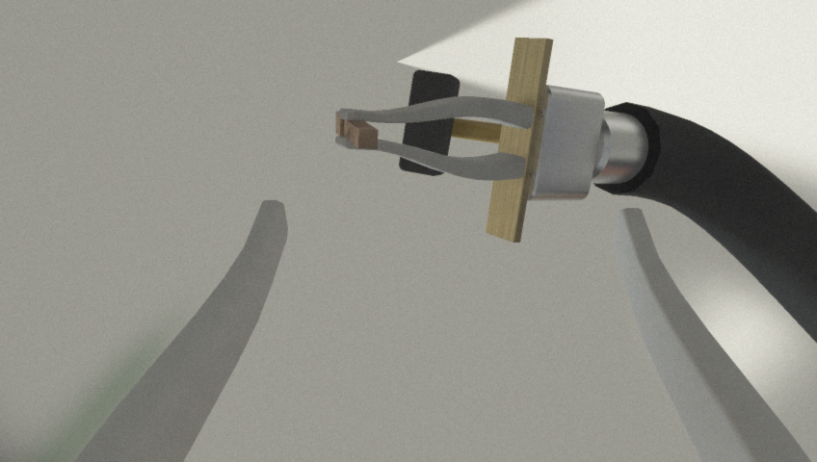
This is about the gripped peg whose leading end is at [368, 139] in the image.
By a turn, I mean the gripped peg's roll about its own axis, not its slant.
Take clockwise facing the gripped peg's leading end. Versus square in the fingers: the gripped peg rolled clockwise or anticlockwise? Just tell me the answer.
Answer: Anticlockwise
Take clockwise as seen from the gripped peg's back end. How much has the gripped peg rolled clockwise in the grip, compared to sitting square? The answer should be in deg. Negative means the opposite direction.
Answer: +5
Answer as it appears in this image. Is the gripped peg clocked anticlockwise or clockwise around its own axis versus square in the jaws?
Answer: Anticlockwise
